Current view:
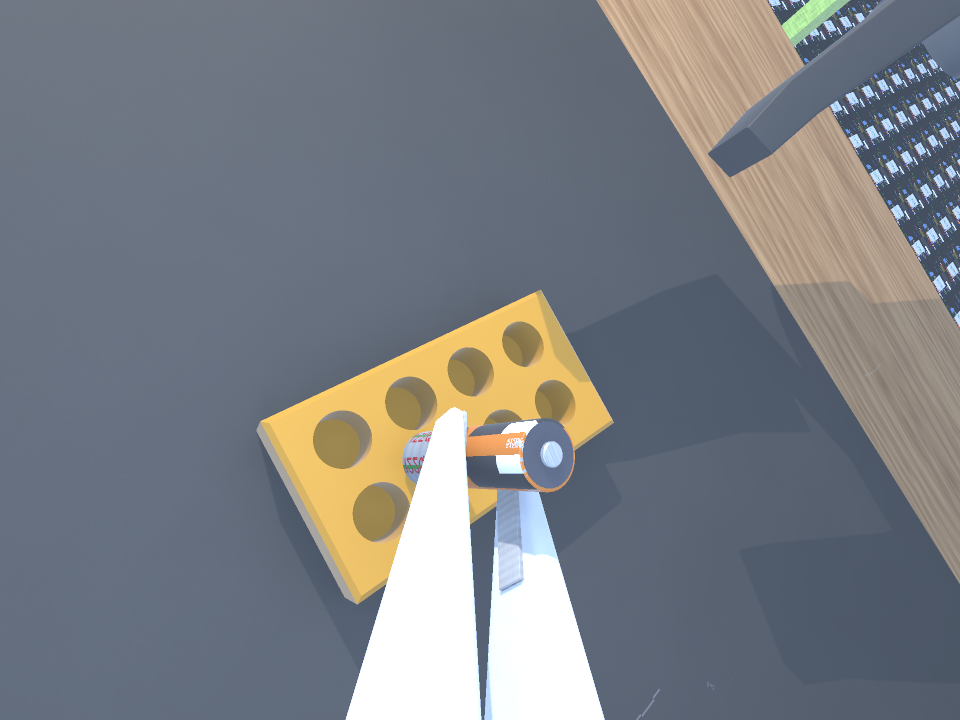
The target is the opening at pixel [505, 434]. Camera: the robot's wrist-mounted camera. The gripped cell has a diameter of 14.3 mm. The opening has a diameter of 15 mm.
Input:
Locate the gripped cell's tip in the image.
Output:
[425, 458]
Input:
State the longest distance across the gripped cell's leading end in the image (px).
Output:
54 px
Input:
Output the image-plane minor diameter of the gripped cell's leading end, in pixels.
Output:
47 px
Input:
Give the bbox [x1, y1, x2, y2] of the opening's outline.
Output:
[482, 409, 527, 460]
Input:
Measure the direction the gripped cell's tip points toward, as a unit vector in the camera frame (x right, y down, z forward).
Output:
[-0.57, 0.16, 0.81]
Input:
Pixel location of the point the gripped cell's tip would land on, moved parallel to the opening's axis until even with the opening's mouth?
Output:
[424, 459]
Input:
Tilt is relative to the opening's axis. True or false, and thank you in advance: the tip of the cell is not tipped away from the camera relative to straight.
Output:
True
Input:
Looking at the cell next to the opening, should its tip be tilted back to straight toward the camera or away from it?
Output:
Its tip should be tilted back away from the camera.
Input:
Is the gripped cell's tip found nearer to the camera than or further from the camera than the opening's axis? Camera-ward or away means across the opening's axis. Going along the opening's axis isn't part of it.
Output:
nearer
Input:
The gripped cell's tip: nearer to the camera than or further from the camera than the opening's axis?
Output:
nearer
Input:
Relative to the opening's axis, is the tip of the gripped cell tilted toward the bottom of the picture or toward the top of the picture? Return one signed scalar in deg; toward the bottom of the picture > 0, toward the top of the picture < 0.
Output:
-7
